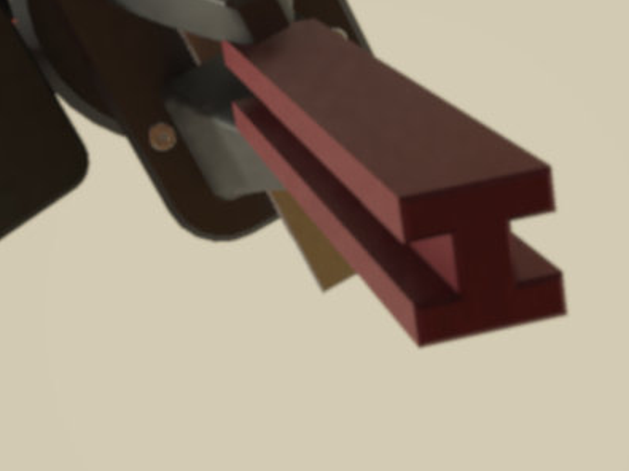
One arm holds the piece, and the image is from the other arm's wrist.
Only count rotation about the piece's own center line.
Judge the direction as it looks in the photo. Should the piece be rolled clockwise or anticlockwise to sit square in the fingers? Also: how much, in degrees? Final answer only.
Anticlockwise, 18°
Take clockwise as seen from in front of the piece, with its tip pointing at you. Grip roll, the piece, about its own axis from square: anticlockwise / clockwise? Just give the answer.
Clockwise
